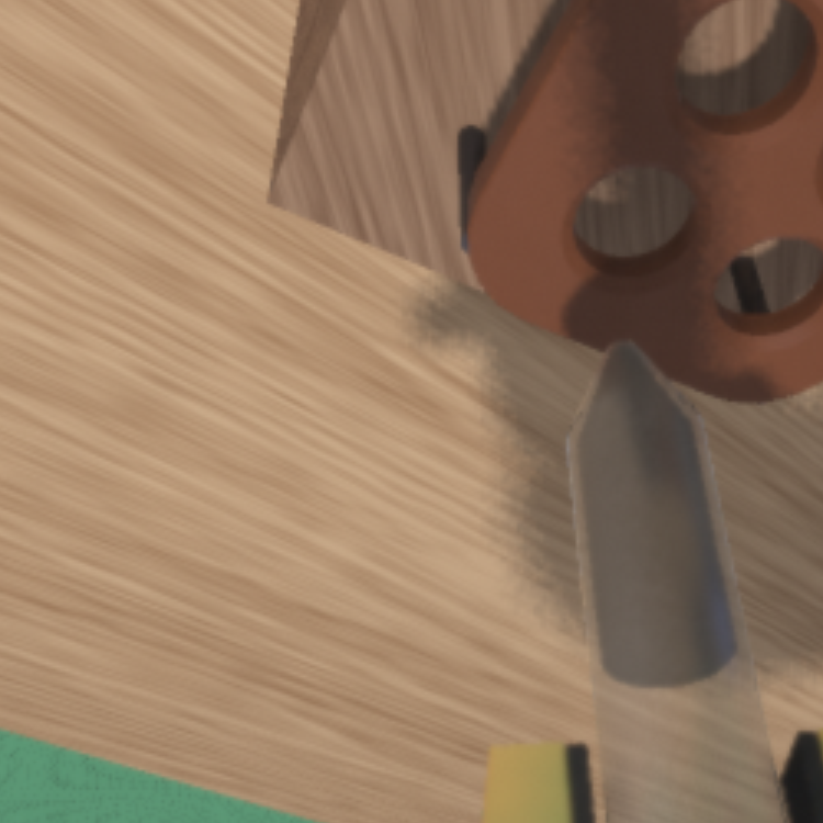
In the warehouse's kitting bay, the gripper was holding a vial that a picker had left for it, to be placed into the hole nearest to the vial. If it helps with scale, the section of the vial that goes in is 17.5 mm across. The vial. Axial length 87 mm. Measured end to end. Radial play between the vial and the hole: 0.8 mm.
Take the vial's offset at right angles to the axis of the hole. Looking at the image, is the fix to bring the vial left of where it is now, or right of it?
The fix is to bring it right.
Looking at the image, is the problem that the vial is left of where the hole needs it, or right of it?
It's left of it.
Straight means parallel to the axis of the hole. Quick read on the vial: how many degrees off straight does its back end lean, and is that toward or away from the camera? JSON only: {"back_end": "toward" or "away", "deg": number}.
{"back_end": "away", "deg": 3}
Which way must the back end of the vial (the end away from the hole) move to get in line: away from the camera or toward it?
Toward it
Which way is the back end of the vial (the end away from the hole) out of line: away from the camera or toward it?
Away from the camera
